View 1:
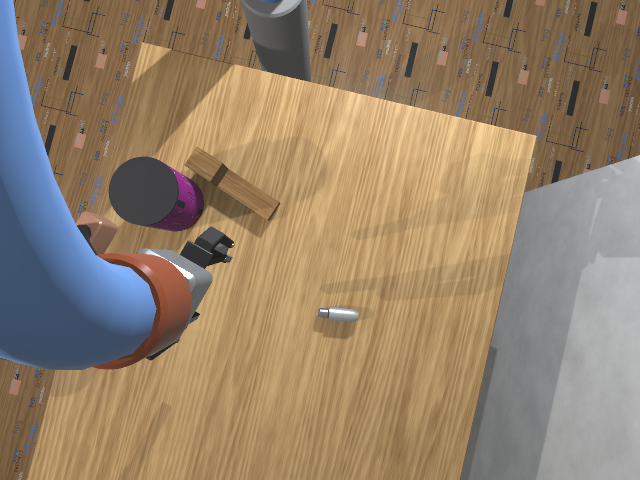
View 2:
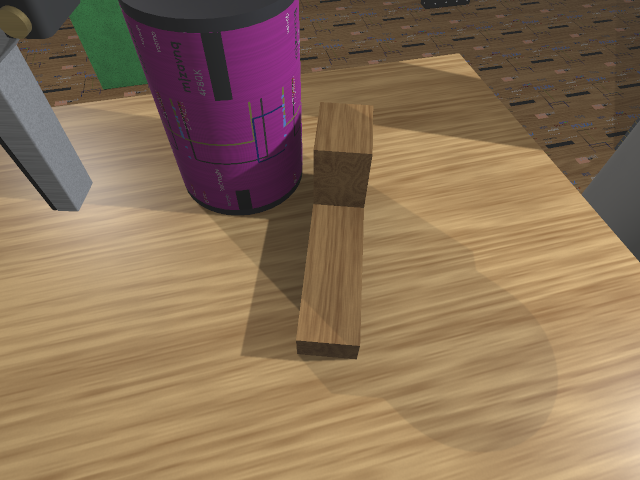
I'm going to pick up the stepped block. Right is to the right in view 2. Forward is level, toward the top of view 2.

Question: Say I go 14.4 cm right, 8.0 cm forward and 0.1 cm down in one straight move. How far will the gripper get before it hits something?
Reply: All the way
